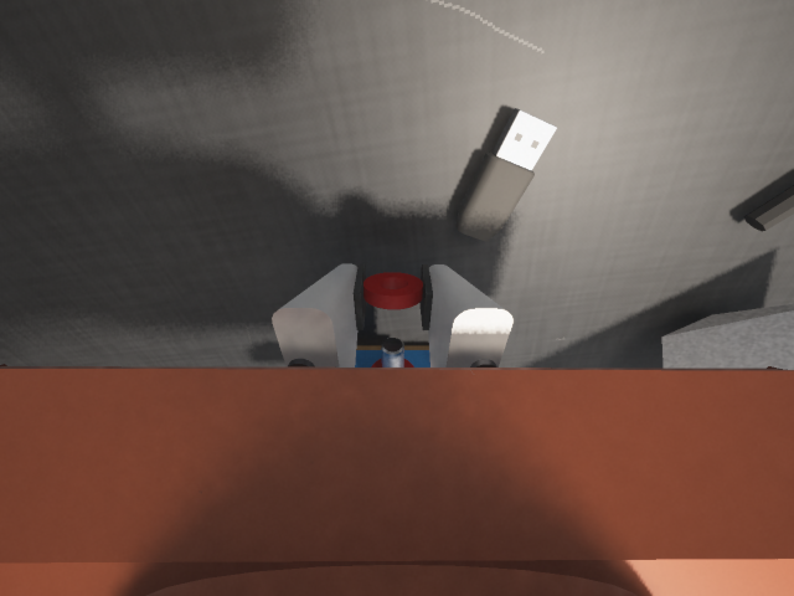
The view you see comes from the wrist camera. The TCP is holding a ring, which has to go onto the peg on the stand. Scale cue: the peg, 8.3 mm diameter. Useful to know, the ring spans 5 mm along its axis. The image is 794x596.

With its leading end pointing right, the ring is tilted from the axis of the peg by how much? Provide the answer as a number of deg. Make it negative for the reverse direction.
0
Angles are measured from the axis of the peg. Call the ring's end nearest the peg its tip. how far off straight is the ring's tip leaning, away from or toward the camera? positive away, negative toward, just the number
-11°
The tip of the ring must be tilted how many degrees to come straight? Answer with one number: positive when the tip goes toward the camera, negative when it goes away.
-11°
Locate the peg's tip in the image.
[392, 344]
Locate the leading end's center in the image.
[393, 296]
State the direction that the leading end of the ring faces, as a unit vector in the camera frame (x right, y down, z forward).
[-0.02, 0.90, 0.44]
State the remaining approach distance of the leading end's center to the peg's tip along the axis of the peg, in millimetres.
21.5 mm
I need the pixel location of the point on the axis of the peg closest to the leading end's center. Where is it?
[393, 296]
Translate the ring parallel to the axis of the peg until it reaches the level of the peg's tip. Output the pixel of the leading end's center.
[392, 344]
